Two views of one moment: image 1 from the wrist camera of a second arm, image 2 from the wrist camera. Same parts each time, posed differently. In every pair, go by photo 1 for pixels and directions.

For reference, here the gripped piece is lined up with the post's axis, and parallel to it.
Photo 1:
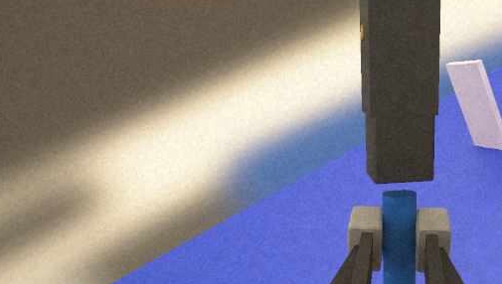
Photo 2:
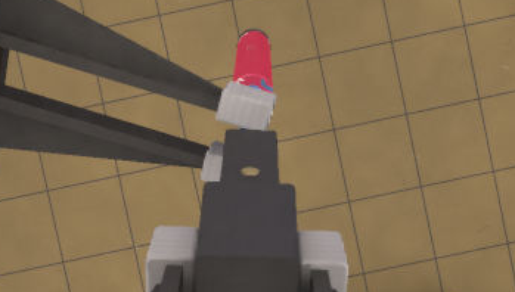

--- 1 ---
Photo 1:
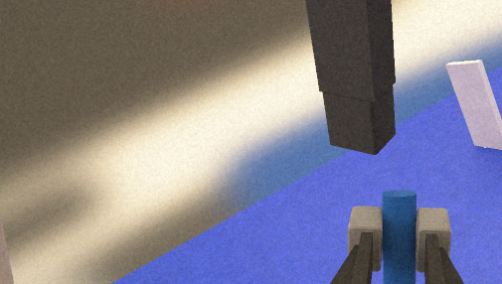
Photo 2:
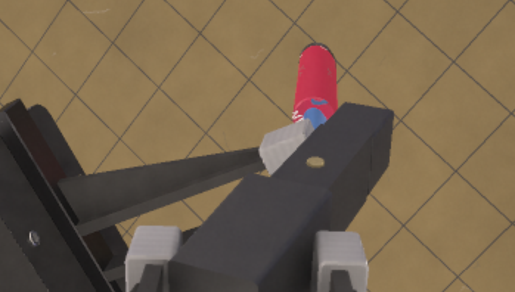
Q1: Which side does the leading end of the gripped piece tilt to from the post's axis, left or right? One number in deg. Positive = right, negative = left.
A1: 3
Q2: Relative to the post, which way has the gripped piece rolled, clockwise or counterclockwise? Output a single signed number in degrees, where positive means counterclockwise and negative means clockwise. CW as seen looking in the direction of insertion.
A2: -40

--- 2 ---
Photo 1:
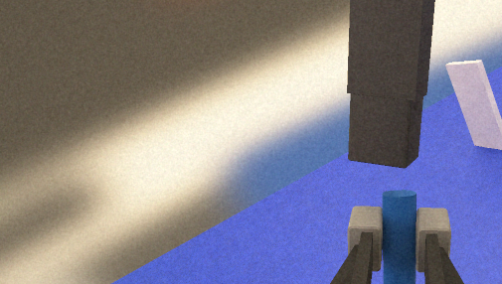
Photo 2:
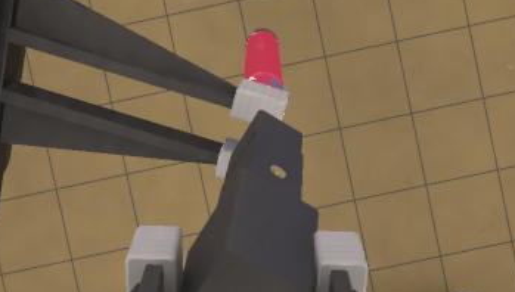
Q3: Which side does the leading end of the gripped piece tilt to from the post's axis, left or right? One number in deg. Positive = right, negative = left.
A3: -4
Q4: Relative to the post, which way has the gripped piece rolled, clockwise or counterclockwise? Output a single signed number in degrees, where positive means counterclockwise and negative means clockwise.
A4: -29
